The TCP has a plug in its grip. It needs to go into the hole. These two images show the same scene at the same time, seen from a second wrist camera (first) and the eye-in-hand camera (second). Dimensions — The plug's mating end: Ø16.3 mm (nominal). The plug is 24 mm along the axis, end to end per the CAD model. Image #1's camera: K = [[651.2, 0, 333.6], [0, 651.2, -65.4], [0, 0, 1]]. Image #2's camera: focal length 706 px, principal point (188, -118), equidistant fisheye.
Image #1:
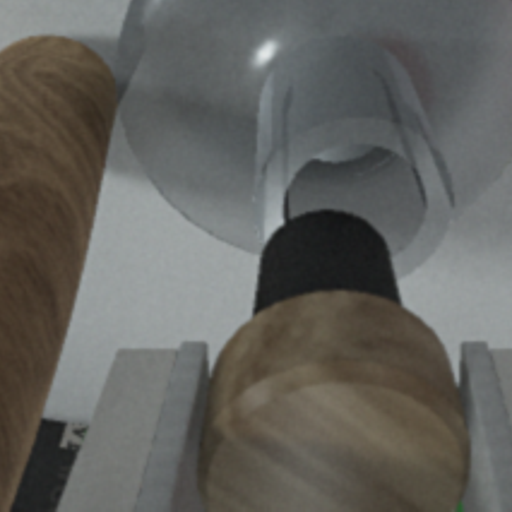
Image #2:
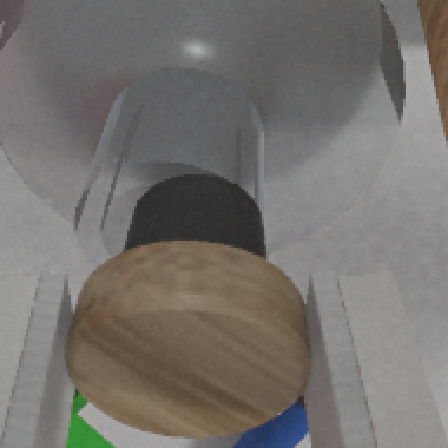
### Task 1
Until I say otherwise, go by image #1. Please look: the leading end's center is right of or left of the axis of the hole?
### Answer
left
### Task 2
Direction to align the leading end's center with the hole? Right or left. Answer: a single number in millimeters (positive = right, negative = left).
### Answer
4.4
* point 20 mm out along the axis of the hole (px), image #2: (148, 357)
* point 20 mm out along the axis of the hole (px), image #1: (380, 353)
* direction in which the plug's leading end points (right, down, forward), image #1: [-0.05, -0.26, 0.96]
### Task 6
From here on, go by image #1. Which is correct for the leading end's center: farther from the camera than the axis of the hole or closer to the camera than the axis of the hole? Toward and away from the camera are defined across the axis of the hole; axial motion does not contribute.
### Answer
farther
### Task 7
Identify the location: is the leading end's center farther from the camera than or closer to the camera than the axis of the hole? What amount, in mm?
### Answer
farther, 4.6 mm
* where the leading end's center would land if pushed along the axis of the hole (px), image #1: (323, 246)
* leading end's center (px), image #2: (197, 224)
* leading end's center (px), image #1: (325, 265)
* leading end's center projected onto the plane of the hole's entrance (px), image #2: (199, 208)
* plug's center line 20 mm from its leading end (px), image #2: (188, 352)
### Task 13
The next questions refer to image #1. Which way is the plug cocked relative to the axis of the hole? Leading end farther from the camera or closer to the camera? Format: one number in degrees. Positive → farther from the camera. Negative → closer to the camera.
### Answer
-0.5
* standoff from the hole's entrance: 3.2 mm
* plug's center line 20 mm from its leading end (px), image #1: (334, 439)
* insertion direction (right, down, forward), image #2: [0.08, -0.23, 0.97]
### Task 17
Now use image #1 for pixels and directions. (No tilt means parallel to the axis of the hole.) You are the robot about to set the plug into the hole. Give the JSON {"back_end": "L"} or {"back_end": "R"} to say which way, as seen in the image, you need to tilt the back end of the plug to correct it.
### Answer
{"back_end": "R"}
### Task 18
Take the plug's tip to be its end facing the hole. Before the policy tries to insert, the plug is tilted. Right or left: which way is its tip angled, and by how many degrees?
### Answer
Right, 1.8 degrees
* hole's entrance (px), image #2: (168, 236)
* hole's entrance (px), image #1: (355, 208)
